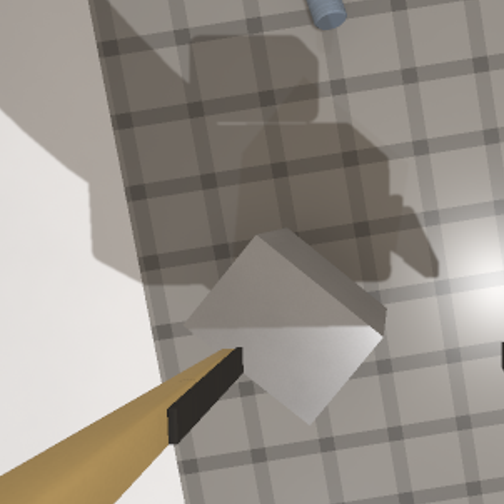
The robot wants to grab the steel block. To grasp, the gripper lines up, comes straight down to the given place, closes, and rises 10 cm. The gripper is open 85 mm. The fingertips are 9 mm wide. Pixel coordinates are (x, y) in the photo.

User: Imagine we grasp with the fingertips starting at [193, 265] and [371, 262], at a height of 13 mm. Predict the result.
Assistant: It slips out as the fingers close.
